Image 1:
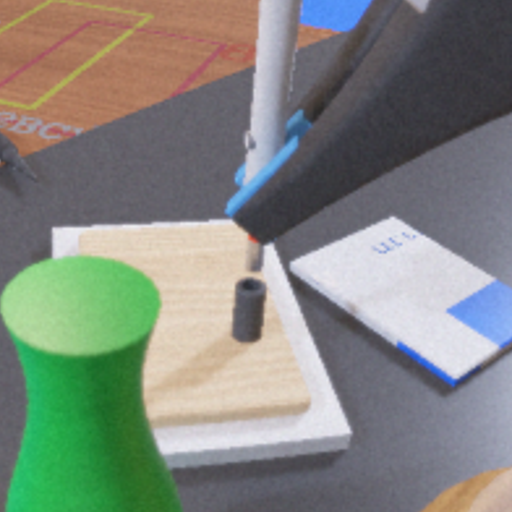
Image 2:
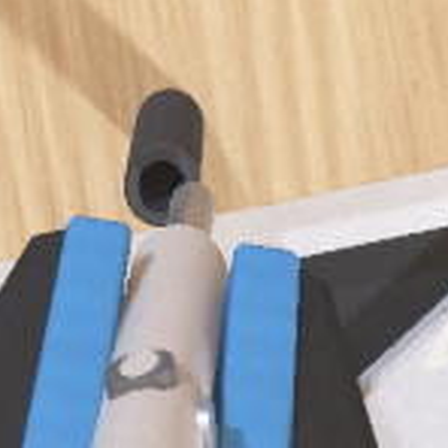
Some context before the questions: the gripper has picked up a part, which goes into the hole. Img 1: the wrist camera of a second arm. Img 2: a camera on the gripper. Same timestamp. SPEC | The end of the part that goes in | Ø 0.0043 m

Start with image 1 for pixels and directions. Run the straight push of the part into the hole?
No. Tilt the part's back end 3° further from the camera, pivoting on its tip. Move the part 3 mm nearer to the camera. Then push it straight in.
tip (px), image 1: [253, 267]
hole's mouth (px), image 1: [251, 285]
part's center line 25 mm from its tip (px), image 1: [263, 177]
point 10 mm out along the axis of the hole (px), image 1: [254, 250]
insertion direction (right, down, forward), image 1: [-0.10, 0.87, 0.48]
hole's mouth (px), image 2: [161, 186]
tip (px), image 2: [192, 205]
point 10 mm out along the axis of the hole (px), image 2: [155, 236]
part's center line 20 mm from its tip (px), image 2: [171, 320]
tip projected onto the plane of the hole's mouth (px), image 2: [193, 191]
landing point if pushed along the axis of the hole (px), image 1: [252, 277]
